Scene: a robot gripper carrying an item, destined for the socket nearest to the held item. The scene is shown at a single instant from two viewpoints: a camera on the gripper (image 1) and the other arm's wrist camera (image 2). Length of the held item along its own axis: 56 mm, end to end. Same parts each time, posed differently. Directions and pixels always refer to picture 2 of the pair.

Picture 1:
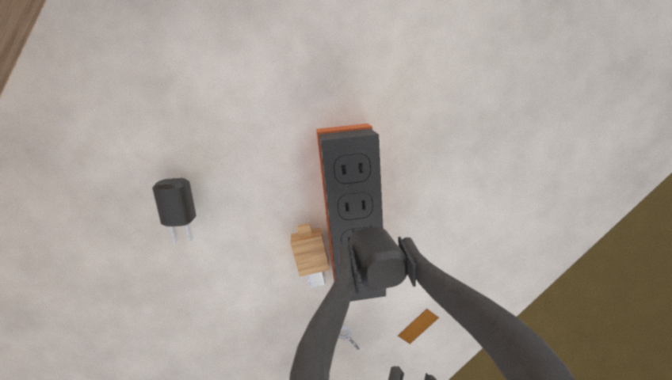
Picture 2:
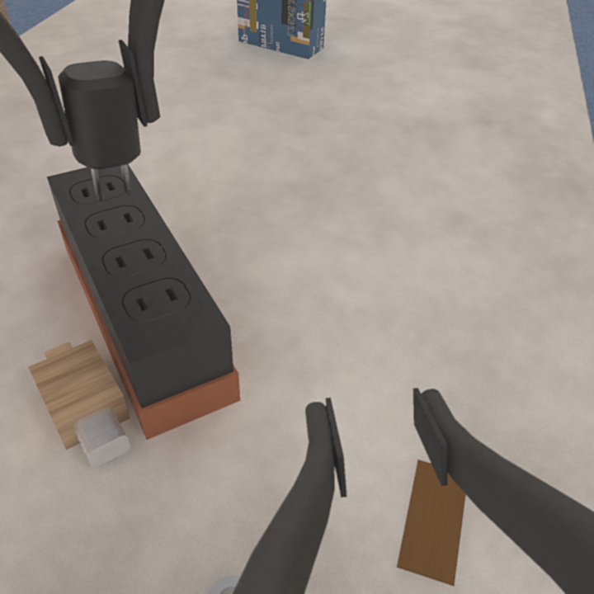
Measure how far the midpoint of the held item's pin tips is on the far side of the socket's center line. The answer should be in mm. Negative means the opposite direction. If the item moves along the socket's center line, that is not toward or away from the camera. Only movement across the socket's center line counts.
-10
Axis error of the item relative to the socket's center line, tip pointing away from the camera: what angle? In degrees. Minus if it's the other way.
-1.9
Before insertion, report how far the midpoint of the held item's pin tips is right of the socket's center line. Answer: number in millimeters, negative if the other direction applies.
2
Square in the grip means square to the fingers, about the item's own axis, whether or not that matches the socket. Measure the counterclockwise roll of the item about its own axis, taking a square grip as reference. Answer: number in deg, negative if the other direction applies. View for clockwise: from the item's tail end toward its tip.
0.1
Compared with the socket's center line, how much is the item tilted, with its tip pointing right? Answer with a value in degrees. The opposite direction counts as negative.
-3.5
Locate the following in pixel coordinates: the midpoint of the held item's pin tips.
[113, 195]
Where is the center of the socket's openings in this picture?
[115, 221]

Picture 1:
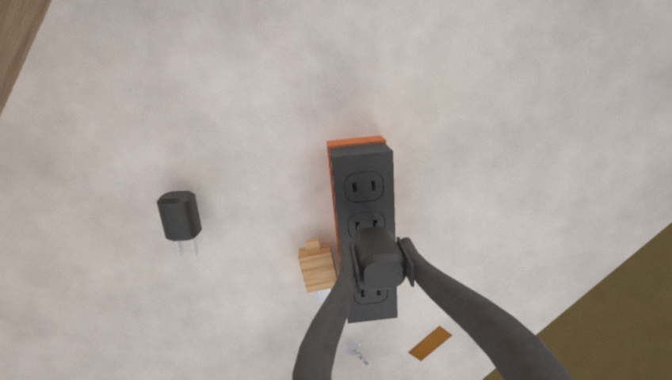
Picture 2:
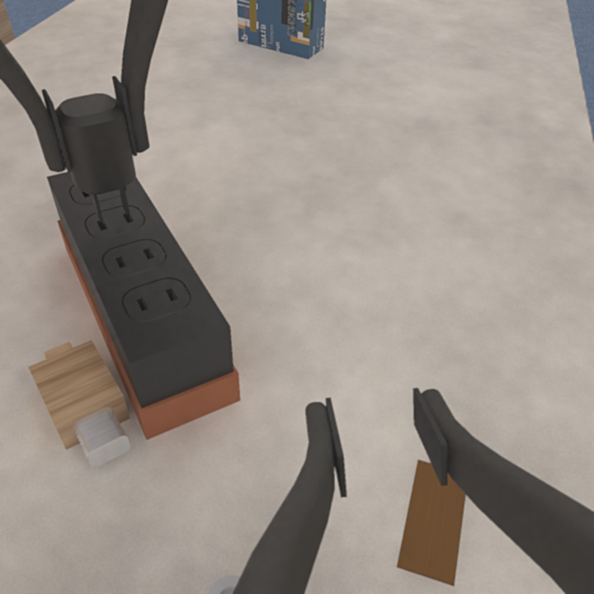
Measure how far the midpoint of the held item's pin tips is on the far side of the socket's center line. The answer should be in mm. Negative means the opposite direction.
0
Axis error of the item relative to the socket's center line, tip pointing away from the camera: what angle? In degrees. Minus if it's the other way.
0.0
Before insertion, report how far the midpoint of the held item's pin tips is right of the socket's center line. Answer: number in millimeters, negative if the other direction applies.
0
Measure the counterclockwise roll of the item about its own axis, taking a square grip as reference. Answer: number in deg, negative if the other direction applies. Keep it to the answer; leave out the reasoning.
0.0
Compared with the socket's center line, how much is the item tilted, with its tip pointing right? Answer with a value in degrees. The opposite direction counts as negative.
0.0
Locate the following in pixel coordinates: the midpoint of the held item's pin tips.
[113, 214]
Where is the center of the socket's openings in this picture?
[115, 221]

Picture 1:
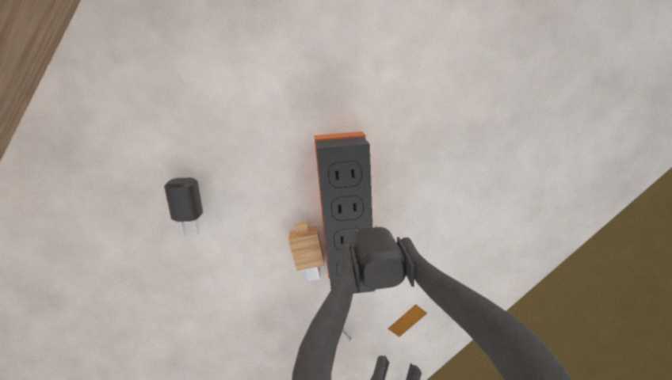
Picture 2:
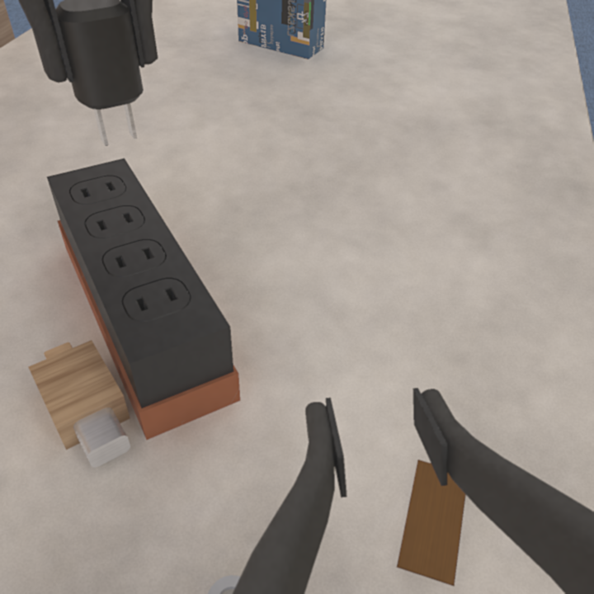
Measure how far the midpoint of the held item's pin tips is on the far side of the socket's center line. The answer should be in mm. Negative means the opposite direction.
2
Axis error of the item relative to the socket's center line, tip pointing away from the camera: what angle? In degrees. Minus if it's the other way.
-2.8
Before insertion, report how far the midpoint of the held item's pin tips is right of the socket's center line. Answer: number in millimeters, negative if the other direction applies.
10
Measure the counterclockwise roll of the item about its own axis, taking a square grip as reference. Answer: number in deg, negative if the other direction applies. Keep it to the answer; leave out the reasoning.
0.0
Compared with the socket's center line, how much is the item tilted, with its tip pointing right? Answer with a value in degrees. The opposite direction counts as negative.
0.6
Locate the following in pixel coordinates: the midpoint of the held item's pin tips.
[119, 139]
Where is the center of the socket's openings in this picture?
[115, 221]
